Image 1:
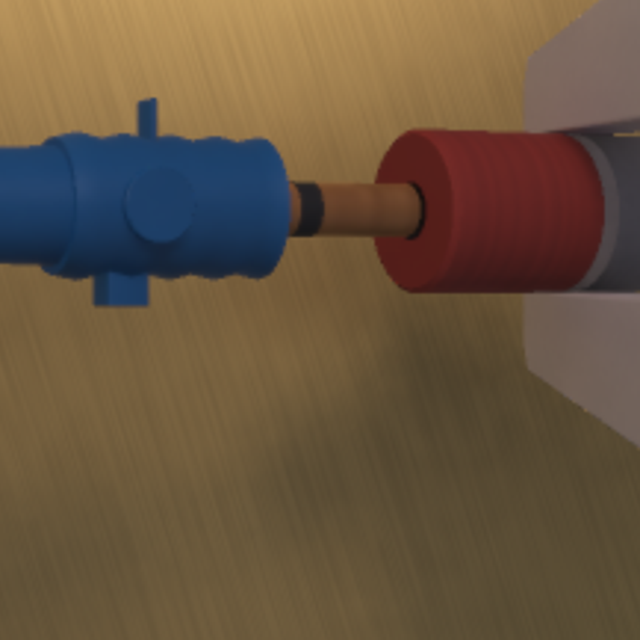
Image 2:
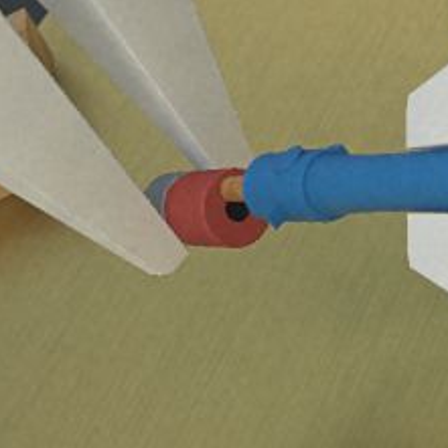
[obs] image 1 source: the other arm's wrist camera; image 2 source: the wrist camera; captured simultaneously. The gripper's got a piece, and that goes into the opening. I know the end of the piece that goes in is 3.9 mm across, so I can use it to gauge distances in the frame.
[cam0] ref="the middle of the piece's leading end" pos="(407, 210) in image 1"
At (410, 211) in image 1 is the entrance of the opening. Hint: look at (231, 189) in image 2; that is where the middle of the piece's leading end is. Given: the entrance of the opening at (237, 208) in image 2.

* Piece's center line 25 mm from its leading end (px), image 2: (321, 185)
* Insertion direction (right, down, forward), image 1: [0.90, 0.00, 0.43]
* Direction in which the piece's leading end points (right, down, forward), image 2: [-0.42, 0.00, 0.91]
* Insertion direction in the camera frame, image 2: [-0.42, 0.00, 0.91]
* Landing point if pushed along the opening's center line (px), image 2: (223, 189)
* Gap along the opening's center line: 2.7 mm
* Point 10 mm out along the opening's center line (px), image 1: (294, 209)
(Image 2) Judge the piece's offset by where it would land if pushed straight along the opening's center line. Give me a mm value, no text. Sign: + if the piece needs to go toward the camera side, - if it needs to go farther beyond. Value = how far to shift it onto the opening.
-2.5
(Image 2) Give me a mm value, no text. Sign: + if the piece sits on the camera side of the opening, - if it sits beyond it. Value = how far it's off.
2.5
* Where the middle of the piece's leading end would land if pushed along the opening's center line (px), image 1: (438, 210)
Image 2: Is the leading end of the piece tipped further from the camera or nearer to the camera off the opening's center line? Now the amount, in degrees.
0.0°
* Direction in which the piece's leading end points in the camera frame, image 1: [0.90, 0.00, 0.43]
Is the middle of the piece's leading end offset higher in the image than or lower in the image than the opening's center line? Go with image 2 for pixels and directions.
Higher
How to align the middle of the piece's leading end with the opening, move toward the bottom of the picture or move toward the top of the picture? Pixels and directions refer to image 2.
Down
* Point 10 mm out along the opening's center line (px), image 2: (270, 207)
